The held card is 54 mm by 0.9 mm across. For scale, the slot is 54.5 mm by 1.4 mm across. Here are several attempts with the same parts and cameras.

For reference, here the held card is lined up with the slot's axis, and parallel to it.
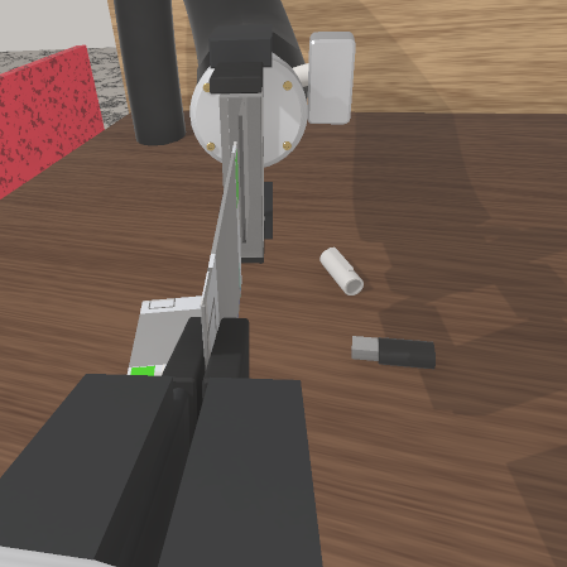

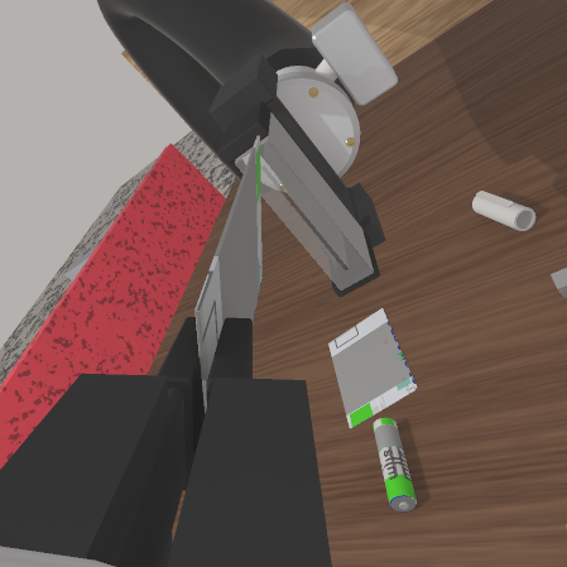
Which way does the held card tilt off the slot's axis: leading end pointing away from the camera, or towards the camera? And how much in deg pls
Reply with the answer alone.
1.3° towards

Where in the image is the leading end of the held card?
[259, 210]

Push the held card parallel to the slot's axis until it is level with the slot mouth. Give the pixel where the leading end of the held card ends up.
[262, 188]

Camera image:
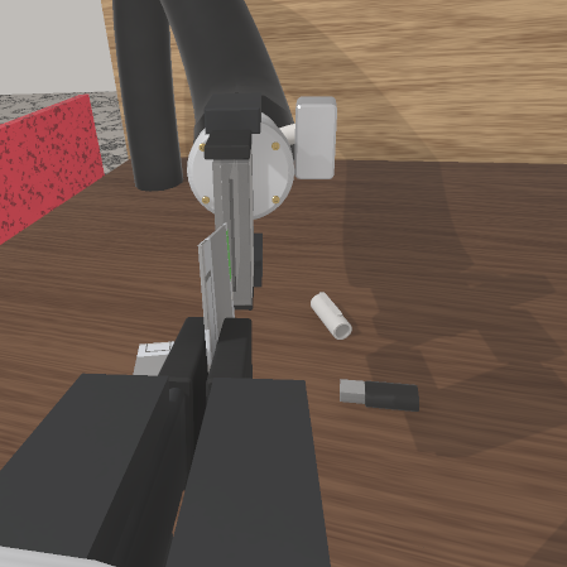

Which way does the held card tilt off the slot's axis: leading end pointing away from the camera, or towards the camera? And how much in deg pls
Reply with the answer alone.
20.5° away

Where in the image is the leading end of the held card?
[231, 298]

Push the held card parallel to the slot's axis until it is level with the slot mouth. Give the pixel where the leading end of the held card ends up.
[238, 242]

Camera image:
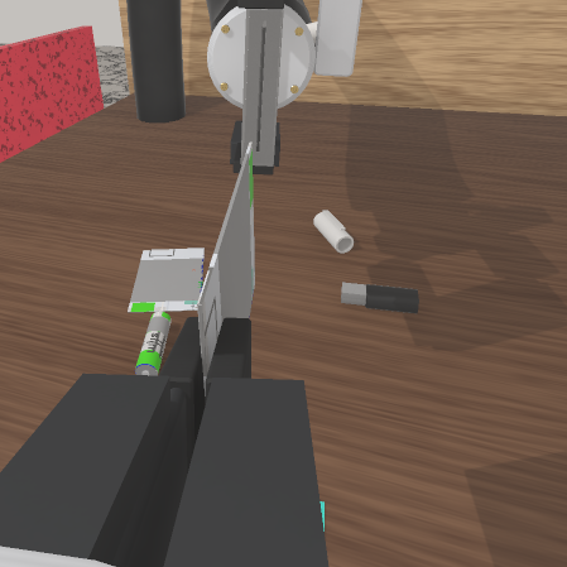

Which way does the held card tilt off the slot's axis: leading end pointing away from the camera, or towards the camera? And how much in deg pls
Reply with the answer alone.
1.4° towards

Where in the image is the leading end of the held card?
[252, 217]

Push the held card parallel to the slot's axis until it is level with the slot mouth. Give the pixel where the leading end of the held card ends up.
[257, 153]

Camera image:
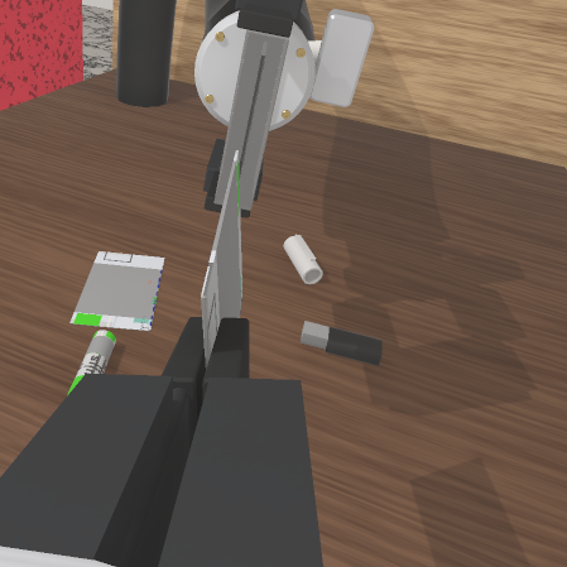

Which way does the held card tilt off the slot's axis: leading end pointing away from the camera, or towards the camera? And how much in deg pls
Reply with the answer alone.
2.8° away

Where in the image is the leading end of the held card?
[239, 225]

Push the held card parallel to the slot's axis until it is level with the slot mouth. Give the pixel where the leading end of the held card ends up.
[244, 189]
